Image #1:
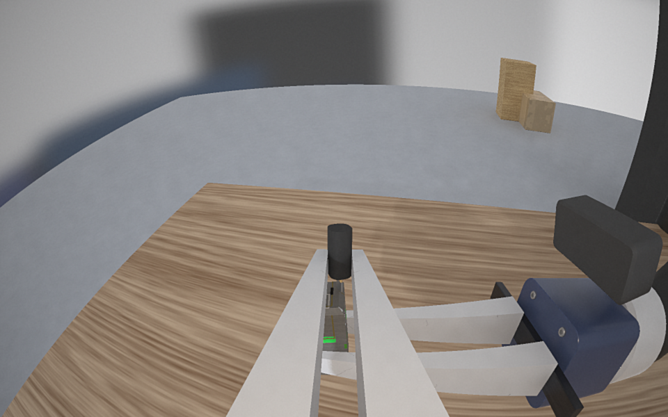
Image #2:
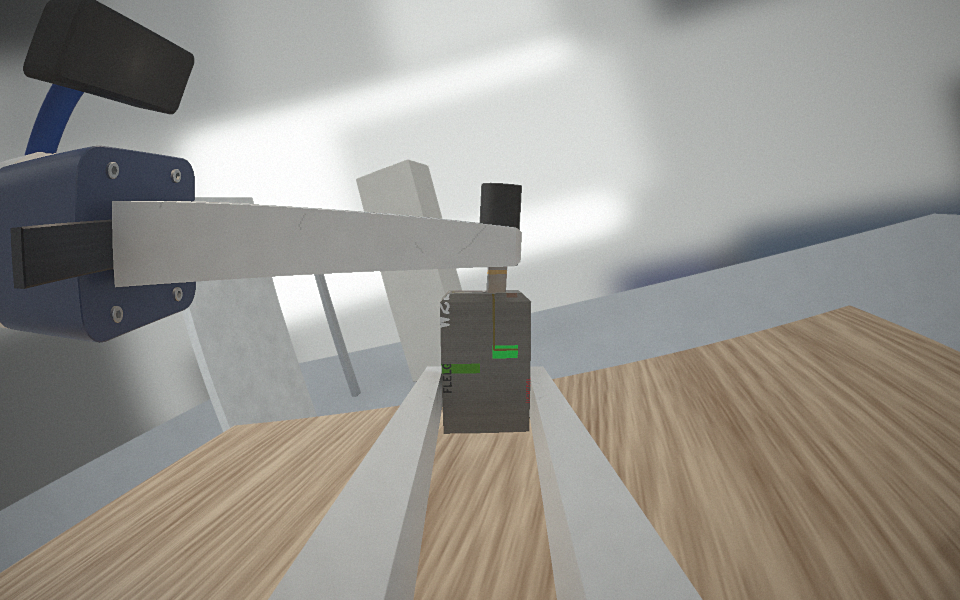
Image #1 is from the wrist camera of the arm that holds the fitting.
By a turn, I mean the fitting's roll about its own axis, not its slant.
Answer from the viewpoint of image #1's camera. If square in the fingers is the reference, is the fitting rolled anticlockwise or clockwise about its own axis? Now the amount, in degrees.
19° anticlockwise

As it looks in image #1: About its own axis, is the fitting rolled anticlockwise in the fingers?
Yes

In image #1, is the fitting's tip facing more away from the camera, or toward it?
Away

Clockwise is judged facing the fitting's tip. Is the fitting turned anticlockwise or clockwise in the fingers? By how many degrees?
19° clockwise

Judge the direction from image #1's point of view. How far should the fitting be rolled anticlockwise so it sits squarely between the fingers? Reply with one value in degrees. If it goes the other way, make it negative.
-19
